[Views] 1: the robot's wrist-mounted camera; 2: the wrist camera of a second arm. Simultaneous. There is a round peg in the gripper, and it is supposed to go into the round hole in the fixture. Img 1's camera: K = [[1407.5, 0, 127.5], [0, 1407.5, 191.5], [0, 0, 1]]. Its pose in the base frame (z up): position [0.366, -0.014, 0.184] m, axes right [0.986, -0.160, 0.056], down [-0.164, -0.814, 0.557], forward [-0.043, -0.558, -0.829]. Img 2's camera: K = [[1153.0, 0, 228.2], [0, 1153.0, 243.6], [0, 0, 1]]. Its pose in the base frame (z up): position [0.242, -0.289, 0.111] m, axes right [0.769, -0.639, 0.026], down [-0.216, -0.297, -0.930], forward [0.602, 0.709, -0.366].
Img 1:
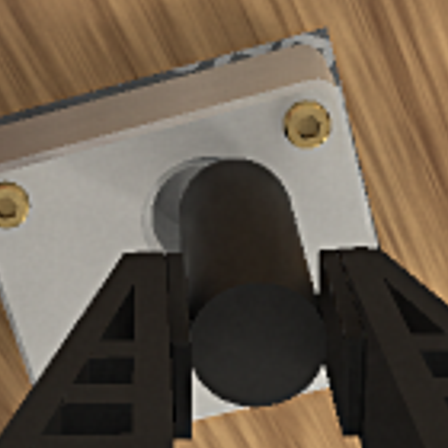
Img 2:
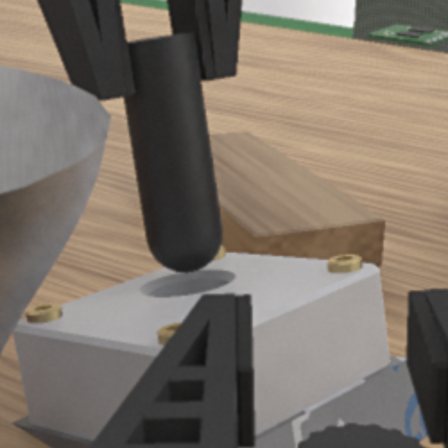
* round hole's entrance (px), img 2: (187, 282)
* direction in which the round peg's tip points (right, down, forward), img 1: [0.01, -0.36, 0.93]
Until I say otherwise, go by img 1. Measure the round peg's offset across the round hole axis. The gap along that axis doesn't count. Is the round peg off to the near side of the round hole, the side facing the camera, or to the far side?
near
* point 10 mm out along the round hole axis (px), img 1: (211, 248)
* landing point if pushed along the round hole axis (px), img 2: (191, 275)
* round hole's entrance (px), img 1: (208, 220)
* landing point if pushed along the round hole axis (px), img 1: (231, 191)
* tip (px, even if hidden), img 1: (231, 194)
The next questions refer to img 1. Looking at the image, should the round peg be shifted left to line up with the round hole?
Yes
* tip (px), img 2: (190, 270)
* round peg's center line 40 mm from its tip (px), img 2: (158, 67)
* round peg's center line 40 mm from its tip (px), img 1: (253, 323)
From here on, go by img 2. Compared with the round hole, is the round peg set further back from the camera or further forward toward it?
Further back
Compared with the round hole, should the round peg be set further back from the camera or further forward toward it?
Further forward
